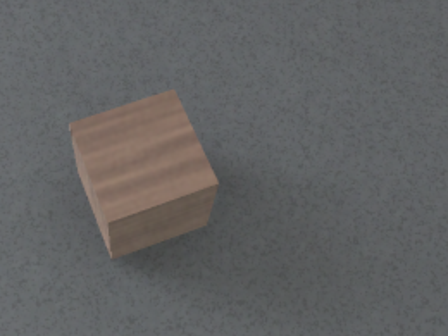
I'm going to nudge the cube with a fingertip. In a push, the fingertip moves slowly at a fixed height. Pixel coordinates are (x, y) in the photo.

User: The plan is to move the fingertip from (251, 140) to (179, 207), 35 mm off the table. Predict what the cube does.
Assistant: It slides, and turns clockwise by about 35° (seen from above).
